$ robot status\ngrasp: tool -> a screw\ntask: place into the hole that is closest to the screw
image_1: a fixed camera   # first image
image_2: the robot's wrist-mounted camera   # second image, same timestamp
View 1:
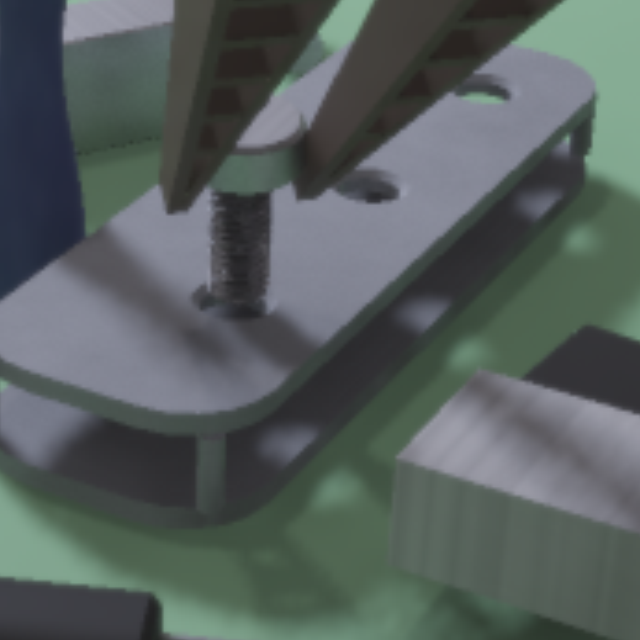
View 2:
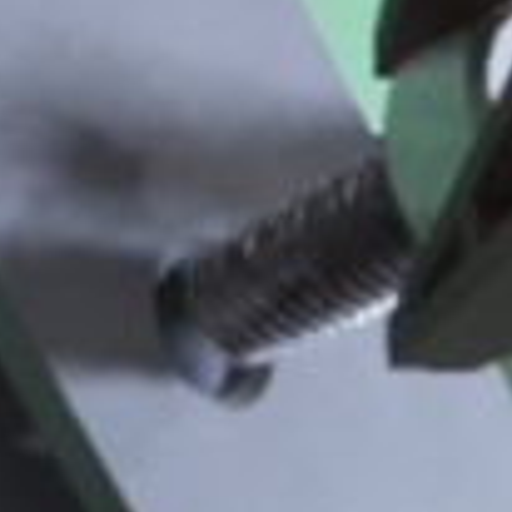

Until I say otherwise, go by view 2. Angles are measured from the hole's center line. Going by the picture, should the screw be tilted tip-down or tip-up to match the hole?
tip-up
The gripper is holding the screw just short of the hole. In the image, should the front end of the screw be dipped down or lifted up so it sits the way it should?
up
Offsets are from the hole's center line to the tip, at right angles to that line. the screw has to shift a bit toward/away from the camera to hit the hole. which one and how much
away, 1.7 mm
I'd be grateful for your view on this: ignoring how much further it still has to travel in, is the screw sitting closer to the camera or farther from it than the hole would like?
closer
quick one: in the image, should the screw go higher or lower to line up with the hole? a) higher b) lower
b
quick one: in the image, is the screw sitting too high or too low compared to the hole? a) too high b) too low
a
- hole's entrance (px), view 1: (233, 299)
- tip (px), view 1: (237, 288)
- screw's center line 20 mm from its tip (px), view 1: (241, 199)
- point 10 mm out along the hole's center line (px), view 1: (236, 253)
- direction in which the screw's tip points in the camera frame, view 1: [-0.02, 0.82, 0.57]
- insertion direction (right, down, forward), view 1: [-0.04, 0.88, 0.48]
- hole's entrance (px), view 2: (216, 323)
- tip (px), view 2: (231, 307)
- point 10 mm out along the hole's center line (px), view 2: (304, 291)
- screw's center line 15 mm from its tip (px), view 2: (357, 244)
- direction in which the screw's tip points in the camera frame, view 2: [-0.54, 0.27, 0.80]
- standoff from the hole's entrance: 3.4 mm
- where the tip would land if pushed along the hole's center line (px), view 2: (202, 317)
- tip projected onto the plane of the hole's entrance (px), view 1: (237, 304)
